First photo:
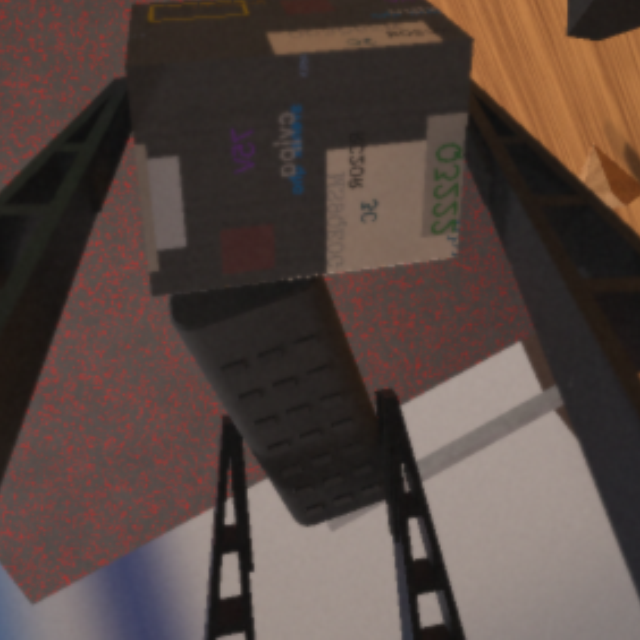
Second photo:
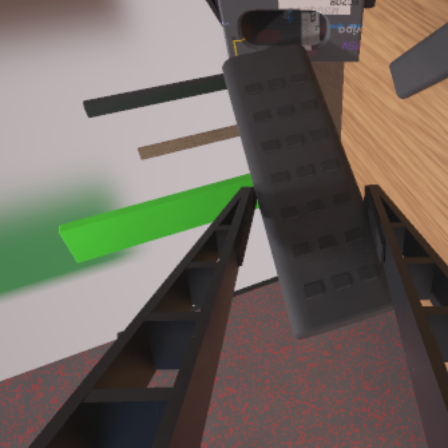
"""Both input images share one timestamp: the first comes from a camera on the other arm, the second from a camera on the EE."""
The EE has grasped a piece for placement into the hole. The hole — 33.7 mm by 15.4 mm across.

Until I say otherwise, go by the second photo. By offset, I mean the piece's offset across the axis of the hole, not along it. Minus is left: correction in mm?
7 mm
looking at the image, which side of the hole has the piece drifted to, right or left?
left
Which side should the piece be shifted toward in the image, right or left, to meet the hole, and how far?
Right, 7 mm
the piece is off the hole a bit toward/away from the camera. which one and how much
away, 5 mm
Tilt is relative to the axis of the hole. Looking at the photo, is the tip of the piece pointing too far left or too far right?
It's pointing too far left.
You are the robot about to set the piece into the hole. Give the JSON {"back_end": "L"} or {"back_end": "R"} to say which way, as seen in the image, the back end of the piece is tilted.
{"back_end": "R"}
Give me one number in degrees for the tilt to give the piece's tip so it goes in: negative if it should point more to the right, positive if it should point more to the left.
-17°
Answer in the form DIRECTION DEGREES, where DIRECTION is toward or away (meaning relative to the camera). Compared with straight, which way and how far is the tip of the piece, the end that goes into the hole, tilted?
toward 10
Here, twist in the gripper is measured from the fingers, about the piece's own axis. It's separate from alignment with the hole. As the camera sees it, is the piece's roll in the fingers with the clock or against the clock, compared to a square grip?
with the clock
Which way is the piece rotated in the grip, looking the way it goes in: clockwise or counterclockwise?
clockwise
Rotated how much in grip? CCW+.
-2°
